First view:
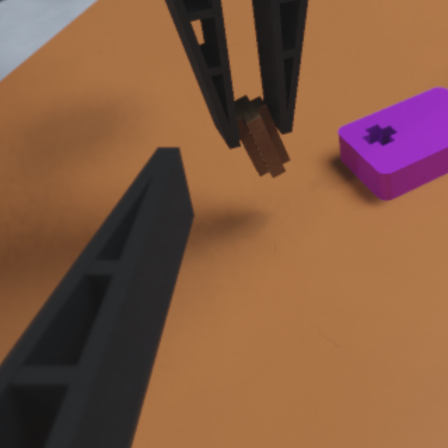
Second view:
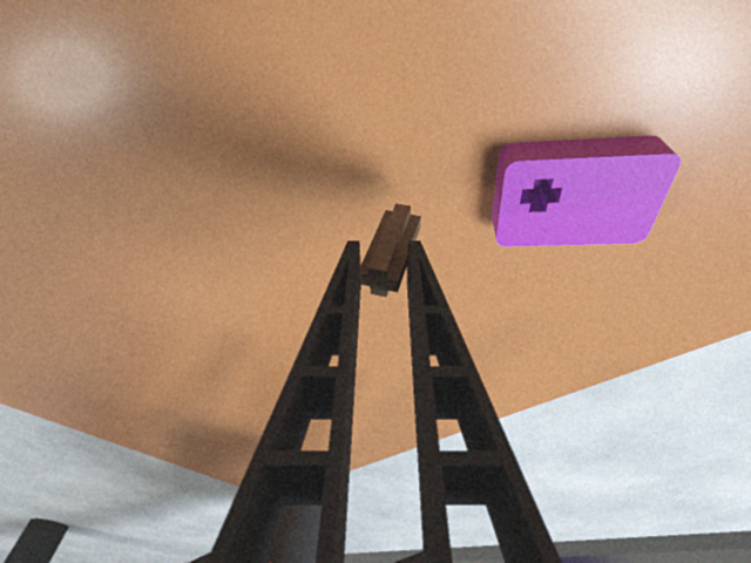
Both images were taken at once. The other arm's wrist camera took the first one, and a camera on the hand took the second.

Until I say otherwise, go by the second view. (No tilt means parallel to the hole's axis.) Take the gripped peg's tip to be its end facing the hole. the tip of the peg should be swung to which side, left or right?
left
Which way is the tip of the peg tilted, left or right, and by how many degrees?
Right, 14 degrees
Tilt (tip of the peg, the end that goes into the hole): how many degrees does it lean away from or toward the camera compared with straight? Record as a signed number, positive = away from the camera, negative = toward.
-3°
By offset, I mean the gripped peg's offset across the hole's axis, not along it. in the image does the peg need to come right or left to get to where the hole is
right
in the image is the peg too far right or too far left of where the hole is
too far left
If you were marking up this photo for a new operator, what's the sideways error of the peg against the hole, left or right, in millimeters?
Left, 42.1 mm
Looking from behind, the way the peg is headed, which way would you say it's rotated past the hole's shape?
Clockwise.
